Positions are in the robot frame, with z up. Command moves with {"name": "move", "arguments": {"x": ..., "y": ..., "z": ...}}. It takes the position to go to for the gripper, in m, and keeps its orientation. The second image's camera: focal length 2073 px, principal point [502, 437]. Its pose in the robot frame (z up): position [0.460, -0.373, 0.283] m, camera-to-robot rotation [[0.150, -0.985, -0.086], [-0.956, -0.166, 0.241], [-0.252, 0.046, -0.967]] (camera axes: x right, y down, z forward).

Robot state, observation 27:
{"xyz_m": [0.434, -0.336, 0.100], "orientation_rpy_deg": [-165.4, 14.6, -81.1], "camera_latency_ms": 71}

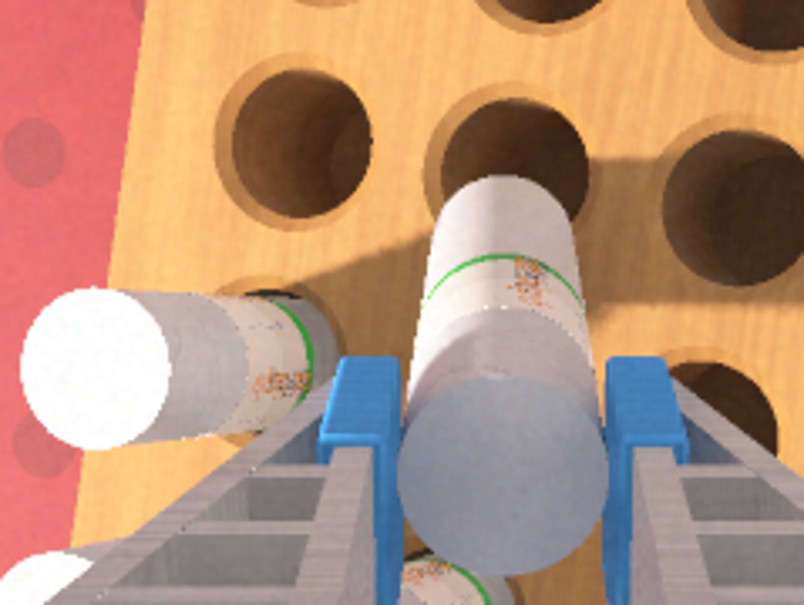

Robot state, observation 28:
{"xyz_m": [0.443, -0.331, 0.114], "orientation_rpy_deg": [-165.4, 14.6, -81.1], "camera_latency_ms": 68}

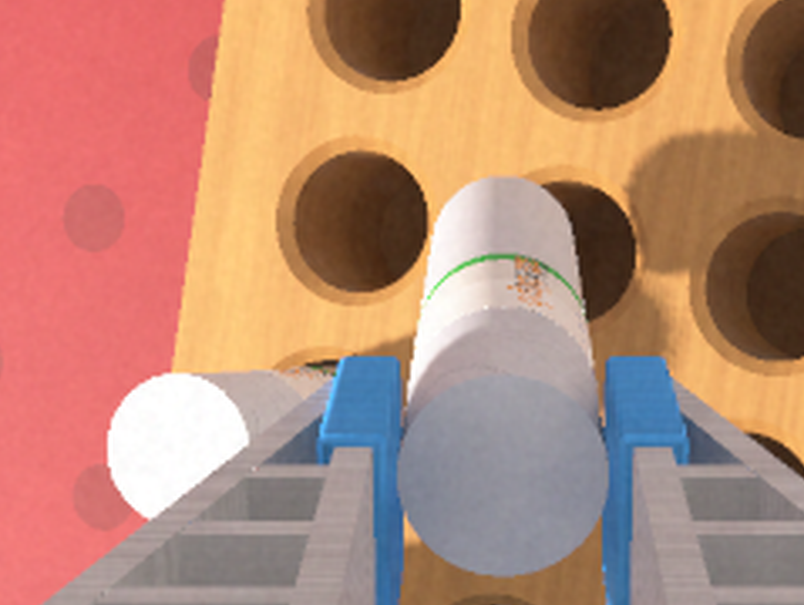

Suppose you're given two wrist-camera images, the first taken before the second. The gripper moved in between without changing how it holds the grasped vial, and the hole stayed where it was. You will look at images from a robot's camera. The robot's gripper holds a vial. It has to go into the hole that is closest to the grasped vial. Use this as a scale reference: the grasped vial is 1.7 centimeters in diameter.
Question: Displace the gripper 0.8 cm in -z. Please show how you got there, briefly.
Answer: Now at [0.443, -0.331, 0.114]
Move by [0.000, 0.000, -0.008]
x: 0.443 + 0.000 = 0.443
y: -0.331 + 0.000 = -0.331
z: 0.114 - 0.008 = 0.106
=> {"name": "move", "arguments": {"x": 0.443, "y": -0.331, "z": 0.106}}
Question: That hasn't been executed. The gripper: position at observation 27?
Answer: [0.434, -0.336, 0.100]
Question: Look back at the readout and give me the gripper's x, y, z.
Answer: [0.443, -0.331, 0.114]
